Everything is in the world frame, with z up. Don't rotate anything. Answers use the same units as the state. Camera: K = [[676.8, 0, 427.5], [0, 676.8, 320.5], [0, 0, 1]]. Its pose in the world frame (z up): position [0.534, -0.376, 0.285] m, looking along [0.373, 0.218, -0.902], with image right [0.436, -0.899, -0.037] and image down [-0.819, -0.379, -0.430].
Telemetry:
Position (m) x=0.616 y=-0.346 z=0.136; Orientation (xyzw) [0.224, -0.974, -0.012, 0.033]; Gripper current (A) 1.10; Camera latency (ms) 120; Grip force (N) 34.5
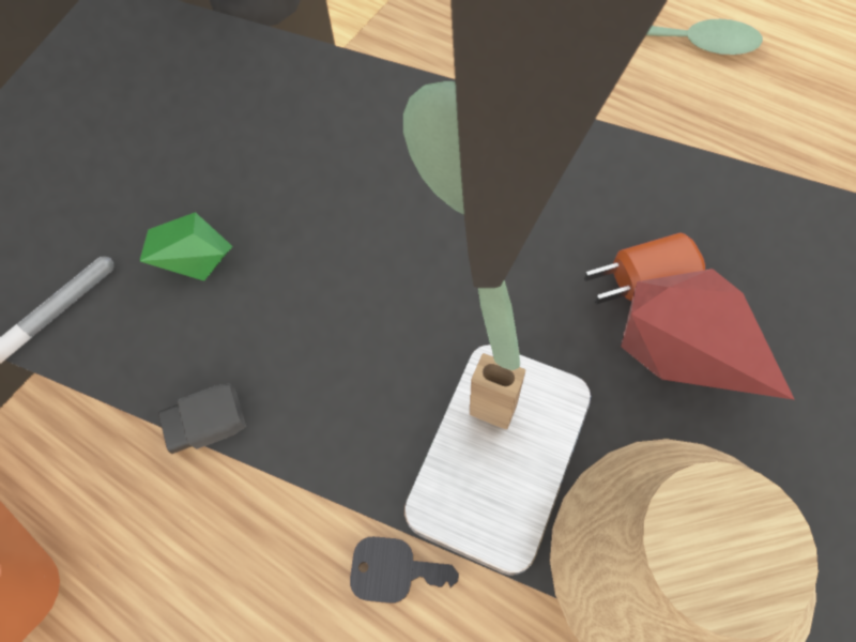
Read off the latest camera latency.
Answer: 120 ms
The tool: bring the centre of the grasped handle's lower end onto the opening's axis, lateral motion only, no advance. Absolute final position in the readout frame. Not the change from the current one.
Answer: x=0.616 y=-0.343 z=0.136
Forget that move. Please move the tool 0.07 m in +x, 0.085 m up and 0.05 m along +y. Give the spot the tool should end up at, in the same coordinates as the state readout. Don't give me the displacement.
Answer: x=0.686 y=-0.296 z=0.221
